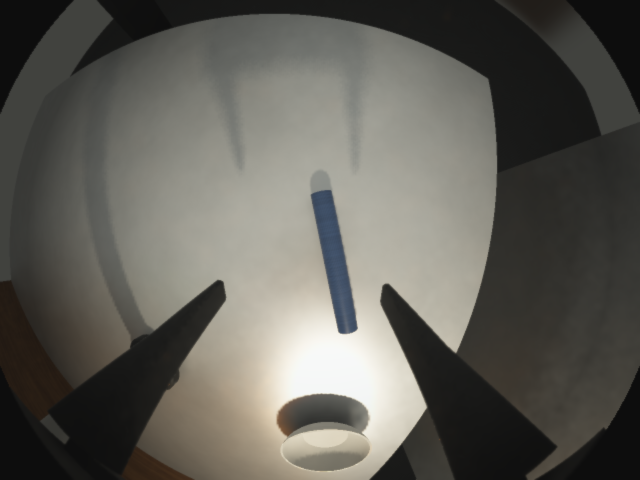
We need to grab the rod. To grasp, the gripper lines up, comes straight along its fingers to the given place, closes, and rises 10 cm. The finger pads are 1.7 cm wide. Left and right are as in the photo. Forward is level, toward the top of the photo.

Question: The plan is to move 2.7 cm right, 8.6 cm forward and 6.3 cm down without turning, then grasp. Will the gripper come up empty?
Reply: Yes
